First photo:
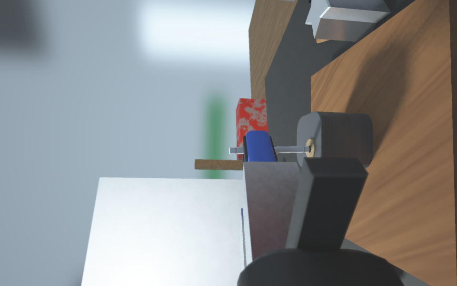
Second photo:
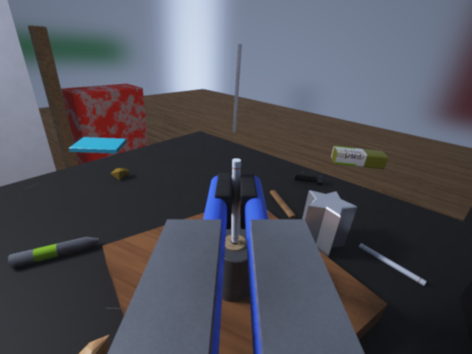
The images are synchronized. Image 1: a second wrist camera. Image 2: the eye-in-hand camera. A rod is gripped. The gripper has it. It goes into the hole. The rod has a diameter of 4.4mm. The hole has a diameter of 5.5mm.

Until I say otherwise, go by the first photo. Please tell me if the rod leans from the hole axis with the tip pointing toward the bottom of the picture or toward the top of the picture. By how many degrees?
Up, 2.7°

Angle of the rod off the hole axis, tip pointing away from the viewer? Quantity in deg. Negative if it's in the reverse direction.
-1.2

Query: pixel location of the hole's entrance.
(309, 148)

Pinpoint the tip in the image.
(308, 149)

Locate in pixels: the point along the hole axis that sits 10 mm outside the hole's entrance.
(295, 148)

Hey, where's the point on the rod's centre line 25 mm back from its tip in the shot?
(272, 150)

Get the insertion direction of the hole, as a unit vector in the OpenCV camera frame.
[0.99, 0.03, 0.11]

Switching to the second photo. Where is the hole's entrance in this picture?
(235, 241)

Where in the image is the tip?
(235, 240)

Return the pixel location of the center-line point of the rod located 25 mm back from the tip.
(235, 207)

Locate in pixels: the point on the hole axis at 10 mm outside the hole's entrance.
(236, 228)

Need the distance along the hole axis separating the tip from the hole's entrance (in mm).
1.1 mm

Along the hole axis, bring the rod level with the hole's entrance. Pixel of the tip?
(234, 242)

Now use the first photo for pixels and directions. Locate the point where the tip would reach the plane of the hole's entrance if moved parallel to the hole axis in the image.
(309, 149)

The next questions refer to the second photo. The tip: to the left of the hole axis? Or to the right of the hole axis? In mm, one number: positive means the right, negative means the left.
-0.2
